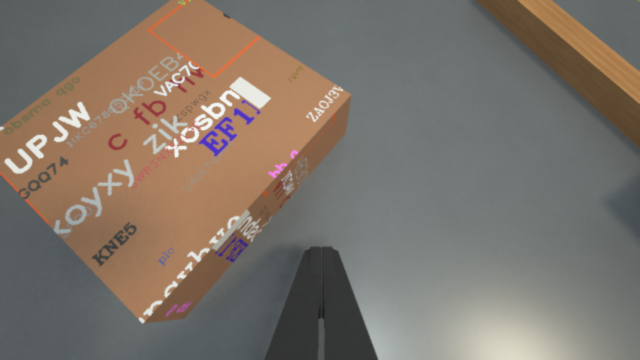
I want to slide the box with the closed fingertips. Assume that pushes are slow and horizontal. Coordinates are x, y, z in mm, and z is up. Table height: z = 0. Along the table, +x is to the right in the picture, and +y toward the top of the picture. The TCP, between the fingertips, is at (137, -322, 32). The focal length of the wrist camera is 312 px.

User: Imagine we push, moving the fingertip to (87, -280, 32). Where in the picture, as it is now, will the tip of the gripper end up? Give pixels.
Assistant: (233, 176)

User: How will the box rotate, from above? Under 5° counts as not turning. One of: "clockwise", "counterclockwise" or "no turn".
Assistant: no turn
